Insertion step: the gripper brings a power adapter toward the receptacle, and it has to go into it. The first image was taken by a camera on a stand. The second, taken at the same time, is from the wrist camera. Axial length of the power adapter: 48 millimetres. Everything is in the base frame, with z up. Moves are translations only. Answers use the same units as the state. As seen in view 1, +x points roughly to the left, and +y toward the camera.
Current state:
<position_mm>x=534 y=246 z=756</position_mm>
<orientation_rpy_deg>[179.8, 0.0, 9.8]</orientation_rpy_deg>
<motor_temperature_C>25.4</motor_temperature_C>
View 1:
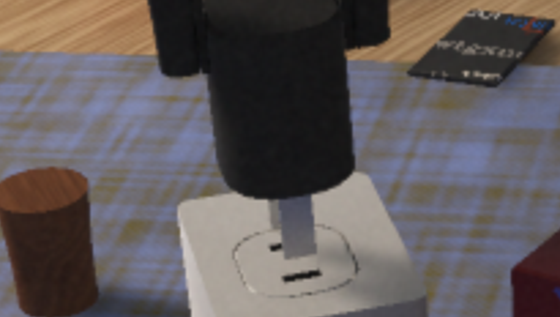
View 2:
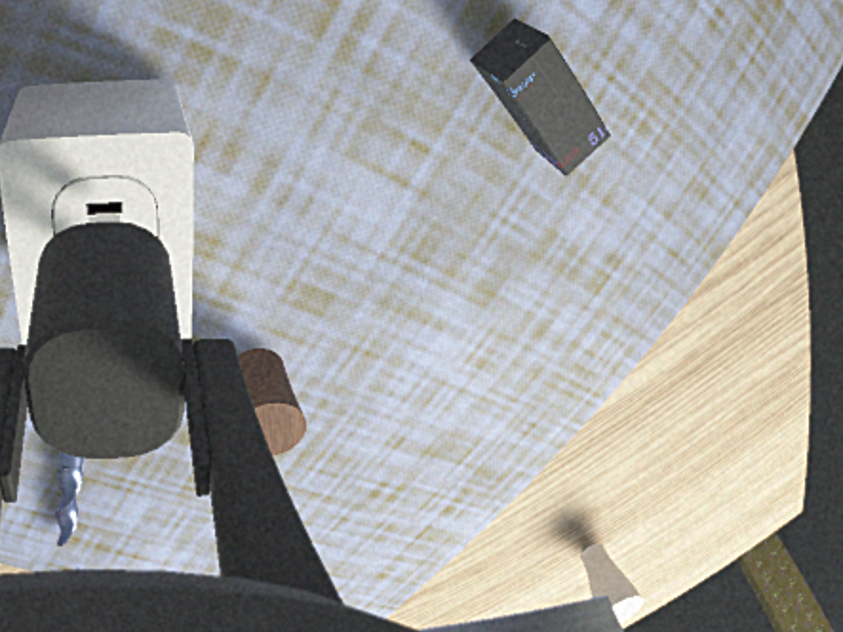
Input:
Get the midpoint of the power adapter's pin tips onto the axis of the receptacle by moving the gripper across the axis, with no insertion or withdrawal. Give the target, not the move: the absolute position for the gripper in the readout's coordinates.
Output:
x=534 y=246 z=756

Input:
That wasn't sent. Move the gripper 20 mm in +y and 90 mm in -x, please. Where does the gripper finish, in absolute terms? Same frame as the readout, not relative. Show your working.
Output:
Now at x=534 y=246 z=756
Move by x=-90 y=20 z=0
x: 534 - 90 = 444
y: 246 + 20 = 266
z: 756 + 0 = 756
Answer: x=444 y=266 z=756

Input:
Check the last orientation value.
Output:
[179.8, 0.0, 9.8]
